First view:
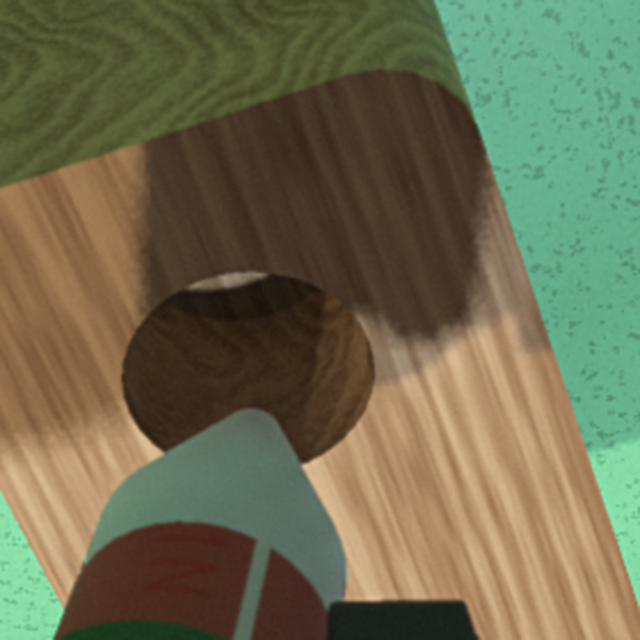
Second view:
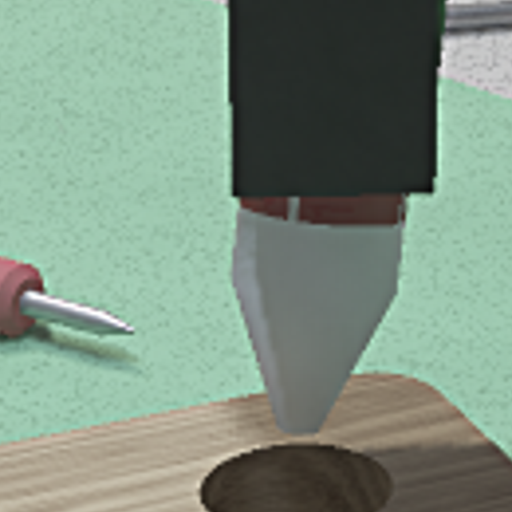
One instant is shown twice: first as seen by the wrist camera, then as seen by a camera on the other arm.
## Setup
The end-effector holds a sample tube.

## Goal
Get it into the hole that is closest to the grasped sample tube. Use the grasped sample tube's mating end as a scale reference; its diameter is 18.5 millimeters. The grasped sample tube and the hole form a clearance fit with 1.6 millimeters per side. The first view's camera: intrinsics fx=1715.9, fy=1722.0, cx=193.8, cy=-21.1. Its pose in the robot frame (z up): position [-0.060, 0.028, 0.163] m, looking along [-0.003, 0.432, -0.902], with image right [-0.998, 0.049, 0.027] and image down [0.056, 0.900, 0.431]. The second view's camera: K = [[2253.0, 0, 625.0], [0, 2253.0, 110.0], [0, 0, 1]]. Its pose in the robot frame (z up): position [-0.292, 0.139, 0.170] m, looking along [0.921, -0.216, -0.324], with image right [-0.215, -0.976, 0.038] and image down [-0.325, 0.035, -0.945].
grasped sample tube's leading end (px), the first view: x=253, y=433
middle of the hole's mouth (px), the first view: x=248, y=377
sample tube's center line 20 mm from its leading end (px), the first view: x=212, y=591
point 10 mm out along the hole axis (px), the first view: x=255, y=457
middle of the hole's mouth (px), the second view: x=296, y=487
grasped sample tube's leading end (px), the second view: x=297, y=429
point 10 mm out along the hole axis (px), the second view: x=295, y=408
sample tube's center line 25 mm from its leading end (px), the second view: x=322, y=210
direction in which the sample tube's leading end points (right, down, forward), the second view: [-0.12, 0.99, 0.10]
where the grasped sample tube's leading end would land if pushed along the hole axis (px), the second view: x=298, y=487
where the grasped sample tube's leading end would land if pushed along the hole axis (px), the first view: x=248, y=375
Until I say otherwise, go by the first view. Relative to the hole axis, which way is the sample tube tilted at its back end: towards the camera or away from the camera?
towards
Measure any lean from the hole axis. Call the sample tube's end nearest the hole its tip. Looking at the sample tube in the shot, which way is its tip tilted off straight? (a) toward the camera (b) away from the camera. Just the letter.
b
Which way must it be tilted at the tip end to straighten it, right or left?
left
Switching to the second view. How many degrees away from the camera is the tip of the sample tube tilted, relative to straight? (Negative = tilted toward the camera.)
-12°
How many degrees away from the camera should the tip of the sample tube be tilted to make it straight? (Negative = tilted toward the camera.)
12°
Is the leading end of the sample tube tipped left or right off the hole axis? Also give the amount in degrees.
left, 7 deg
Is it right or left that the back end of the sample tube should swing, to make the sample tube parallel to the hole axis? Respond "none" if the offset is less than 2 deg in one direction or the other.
left
